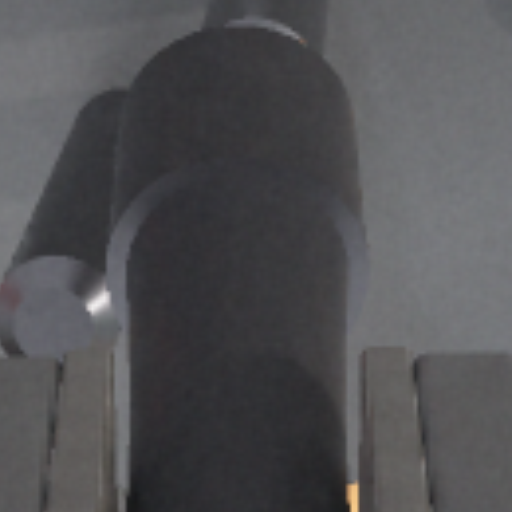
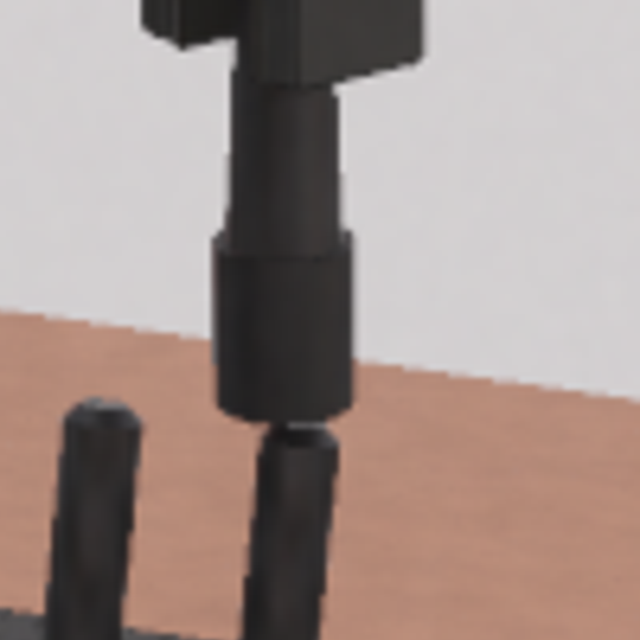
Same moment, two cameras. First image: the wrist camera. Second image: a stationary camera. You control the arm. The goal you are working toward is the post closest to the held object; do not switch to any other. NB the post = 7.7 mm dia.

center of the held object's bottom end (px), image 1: (237, 130)
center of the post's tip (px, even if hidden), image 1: (252, 89)
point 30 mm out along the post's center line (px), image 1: (215, 267)
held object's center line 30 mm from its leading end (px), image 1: (237, 429)
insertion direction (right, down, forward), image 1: [0.02, -0.23, 0.97]
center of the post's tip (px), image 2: (301, 423)
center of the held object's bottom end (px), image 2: (283, 402)
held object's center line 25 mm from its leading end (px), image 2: (284, 148)
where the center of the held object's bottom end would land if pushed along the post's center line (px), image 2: (281, 423)
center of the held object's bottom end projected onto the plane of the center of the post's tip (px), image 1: (239, 120)
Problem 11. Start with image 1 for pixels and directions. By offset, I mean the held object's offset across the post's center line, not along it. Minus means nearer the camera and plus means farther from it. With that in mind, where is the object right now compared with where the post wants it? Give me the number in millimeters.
+2 mm
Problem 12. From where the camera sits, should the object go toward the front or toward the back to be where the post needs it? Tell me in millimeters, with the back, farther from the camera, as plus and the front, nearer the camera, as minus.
-2 mm
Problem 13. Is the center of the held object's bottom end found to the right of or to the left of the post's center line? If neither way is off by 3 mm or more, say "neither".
neither
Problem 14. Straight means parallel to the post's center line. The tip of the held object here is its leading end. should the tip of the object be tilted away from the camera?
yes
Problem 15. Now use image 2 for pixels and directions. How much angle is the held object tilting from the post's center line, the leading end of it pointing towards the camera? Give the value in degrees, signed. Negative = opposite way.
-9
